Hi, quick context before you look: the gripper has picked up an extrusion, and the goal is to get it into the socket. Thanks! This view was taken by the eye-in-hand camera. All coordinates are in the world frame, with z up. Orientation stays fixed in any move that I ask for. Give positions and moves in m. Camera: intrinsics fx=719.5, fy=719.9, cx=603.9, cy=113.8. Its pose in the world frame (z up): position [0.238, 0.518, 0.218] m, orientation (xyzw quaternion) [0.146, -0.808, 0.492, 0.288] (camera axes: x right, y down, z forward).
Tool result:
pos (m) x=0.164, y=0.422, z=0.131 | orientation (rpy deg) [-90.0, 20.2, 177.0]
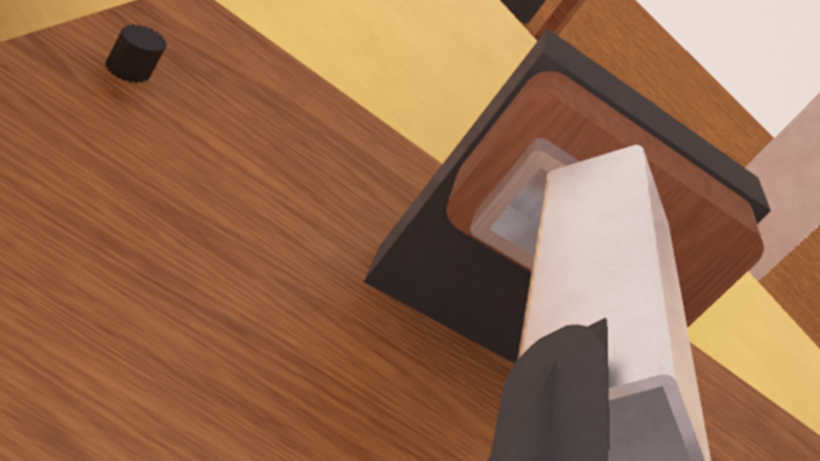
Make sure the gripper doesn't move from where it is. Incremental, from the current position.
x=0.000, y=0.000, z=0.000
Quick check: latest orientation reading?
[-90.0, 20.2, 177.0]
